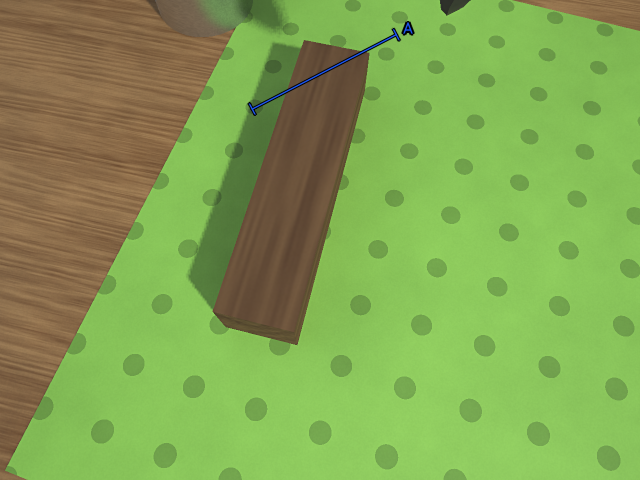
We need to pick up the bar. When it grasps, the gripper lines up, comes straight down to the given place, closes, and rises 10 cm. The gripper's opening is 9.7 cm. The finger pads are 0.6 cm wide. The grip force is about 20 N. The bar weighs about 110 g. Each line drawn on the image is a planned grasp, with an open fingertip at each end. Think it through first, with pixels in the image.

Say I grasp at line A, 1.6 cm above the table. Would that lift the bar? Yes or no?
Open fingertips: (252, 109) and (396, 34)
Way in: clear.
The fingers overlap it by 1.6 cm from their tips.
They meet a corner or a slope.
That's too steep for friction to hold.
Answer: No
